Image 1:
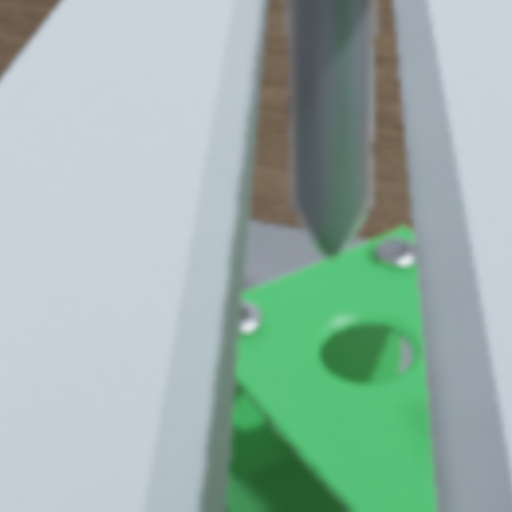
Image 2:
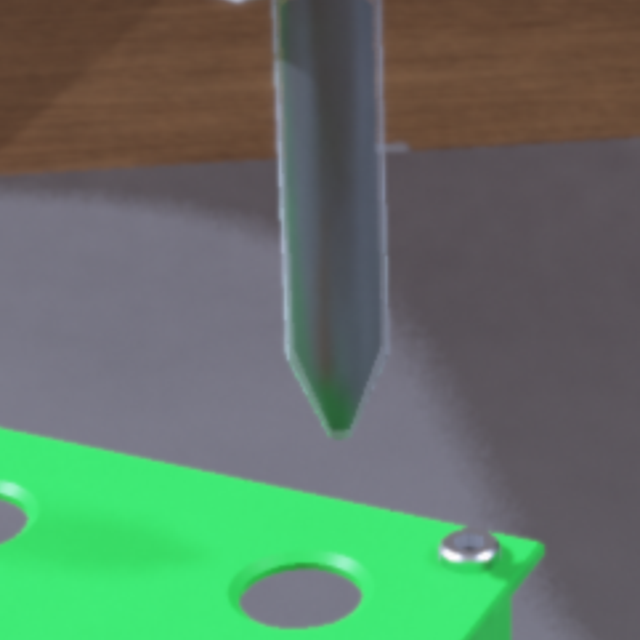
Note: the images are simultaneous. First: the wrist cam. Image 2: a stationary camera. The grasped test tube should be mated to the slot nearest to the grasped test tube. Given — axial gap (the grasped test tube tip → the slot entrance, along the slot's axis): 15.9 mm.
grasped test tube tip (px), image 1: (330, 255)
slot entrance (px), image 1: (365, 348)
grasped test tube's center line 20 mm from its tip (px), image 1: (330, 126)
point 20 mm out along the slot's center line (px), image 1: (368, 235)
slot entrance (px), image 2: (300, 589)
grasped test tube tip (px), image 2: (340, 433)
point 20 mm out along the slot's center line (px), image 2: (293, 403)
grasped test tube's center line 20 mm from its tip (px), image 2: (334, 241)
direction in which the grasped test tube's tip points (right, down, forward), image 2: [-0.02, 0.92, 0.39]
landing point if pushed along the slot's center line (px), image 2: (345, 578)
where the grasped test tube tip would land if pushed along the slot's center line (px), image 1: (330, 343)
